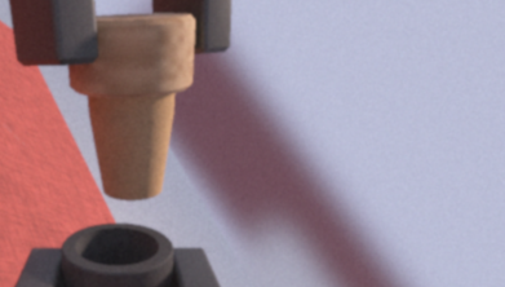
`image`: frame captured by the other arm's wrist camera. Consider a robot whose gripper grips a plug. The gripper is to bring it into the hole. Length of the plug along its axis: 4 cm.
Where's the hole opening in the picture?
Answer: (117, 245)
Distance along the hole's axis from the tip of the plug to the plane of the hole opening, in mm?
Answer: 11.6 mm
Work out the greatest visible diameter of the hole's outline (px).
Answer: 83
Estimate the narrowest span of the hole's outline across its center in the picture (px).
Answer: 38
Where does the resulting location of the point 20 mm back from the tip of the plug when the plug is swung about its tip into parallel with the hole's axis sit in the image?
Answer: (133, 109)
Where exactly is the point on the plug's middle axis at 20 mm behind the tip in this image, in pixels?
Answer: (131, 109)
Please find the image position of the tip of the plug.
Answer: (132, 189)
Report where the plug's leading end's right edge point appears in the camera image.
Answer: (161, 188)
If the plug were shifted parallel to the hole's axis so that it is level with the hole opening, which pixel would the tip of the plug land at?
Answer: (131, 230)
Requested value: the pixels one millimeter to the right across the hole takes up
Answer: 4.0
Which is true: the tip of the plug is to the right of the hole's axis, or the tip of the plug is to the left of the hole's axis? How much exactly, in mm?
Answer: 3.7 mm right
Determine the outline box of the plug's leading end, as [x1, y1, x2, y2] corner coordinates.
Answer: [103, 179, 161, 200]
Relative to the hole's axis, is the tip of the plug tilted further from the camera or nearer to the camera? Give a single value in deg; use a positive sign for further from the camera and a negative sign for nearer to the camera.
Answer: +1
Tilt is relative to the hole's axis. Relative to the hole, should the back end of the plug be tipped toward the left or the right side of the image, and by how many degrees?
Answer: Toward the right side, 2 degrees
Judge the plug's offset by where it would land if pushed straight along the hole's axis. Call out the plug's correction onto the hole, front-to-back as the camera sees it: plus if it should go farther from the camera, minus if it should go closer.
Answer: -8.9 mm
